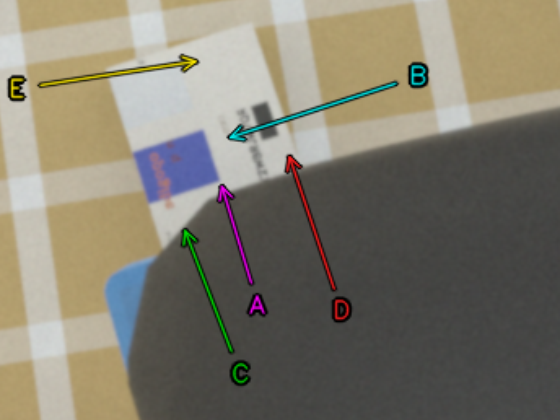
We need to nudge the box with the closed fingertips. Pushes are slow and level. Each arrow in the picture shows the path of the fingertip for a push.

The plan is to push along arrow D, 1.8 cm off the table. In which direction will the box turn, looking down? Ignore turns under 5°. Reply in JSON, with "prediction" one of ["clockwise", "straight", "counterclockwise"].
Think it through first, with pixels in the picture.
The push goes from (334, 289) to (289, 156).
In the picture, it goes mostly up.
The center of mass is at (210, 145).
The push's line passes right of the center of mass.
Pushing up, right of the center of mass, turns it counterclockwise.
Answer: {"prediction": "counterclockwise"}
